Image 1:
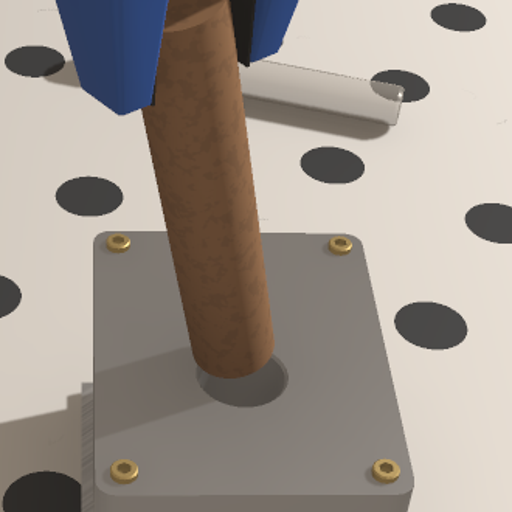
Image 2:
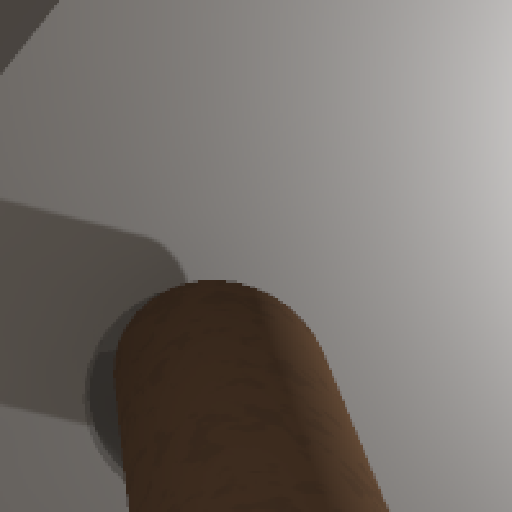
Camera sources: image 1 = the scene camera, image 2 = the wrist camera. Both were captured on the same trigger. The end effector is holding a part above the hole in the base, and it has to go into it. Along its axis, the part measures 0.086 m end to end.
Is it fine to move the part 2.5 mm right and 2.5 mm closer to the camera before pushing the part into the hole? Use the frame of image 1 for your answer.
No. Swing the part's back end 9.6° right and 10.6° farther from the camera, pivoting on its tip. Then make that move, and slide it straight in.
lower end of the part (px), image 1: (233, 345)
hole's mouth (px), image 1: (242, 374)
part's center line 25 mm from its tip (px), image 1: (219, 262)
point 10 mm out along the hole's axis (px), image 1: (246, 338)
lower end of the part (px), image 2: (220, 381)
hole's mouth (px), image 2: (195, 396)
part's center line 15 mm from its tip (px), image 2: (241, 461)
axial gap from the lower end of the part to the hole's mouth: 5.5 mm
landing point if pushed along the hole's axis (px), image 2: (197, 355)
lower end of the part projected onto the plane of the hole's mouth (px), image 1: (231, 365)
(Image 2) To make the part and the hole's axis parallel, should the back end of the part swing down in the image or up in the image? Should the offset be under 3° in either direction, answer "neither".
neither
